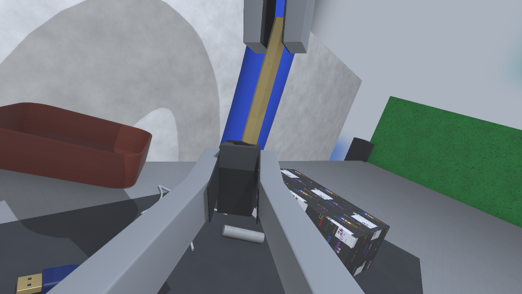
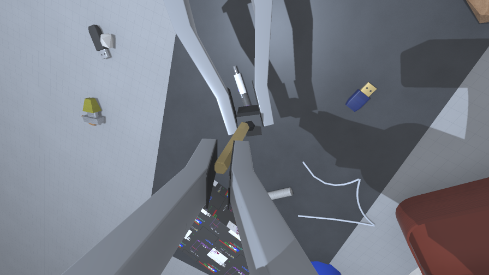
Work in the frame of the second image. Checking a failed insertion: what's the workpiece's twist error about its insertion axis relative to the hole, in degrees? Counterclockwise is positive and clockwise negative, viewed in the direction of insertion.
-11°
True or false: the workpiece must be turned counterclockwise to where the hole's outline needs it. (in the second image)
True
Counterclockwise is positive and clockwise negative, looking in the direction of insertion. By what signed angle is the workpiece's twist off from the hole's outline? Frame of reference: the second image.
-11°
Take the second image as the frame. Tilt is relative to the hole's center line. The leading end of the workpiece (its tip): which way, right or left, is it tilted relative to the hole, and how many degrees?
Right, 11°
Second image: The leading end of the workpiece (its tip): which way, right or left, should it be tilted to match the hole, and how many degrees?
Left, 11°
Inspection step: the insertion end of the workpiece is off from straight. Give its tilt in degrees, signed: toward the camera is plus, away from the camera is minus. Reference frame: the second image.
5°
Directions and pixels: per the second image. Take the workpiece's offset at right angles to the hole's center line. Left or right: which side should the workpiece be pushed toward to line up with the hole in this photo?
right
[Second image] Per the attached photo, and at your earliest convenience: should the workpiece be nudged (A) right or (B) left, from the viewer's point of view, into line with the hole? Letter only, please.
A
